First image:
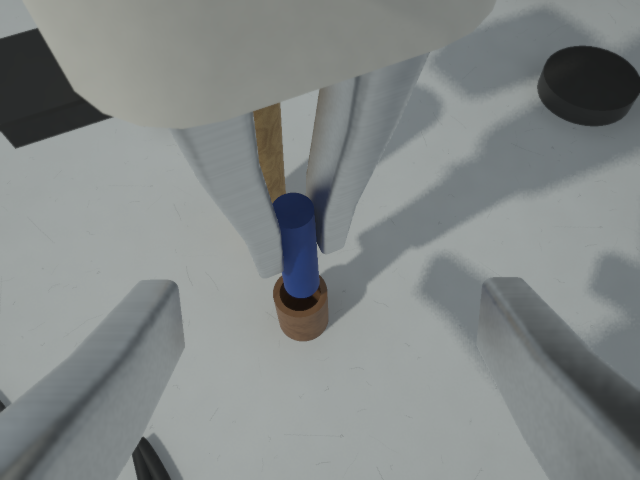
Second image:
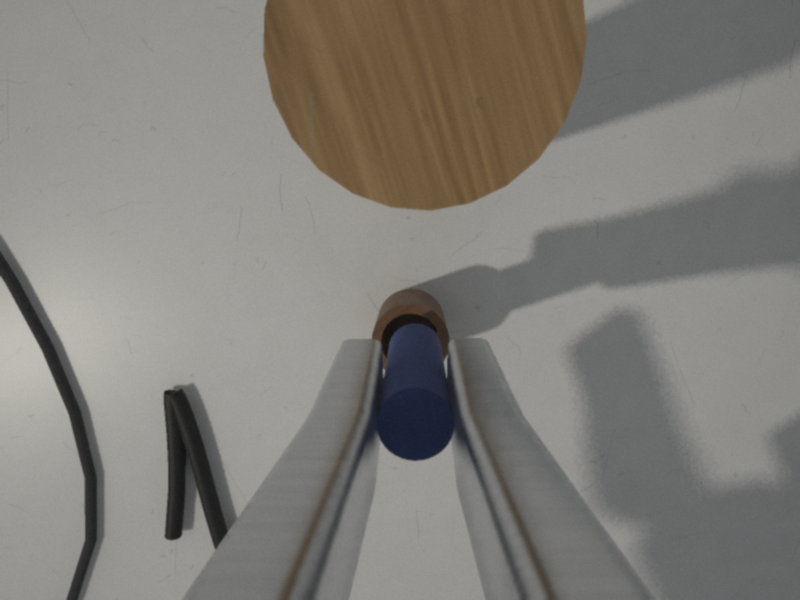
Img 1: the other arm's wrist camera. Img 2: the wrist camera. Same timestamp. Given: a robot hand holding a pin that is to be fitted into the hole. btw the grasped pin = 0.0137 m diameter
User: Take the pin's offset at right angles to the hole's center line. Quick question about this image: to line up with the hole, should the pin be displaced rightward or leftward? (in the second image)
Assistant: It should be displaced leftward.
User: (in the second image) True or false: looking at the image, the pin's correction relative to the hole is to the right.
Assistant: False
